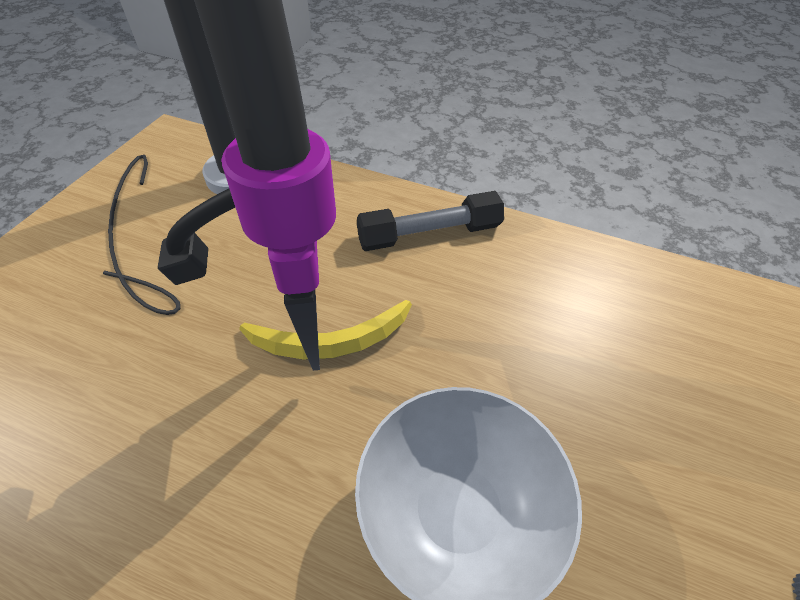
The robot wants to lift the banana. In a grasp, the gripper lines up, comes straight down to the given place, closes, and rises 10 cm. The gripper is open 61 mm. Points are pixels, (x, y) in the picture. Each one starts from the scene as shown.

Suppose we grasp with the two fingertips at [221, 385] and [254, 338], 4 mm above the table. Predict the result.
A finger hits the banana on the way in.

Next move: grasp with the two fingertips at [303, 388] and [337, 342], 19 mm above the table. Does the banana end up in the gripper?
No

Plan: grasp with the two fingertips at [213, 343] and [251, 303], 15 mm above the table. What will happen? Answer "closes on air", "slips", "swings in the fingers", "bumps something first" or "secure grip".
closes on air

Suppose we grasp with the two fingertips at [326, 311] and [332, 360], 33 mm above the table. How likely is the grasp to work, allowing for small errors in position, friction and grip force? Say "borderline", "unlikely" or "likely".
unlikely
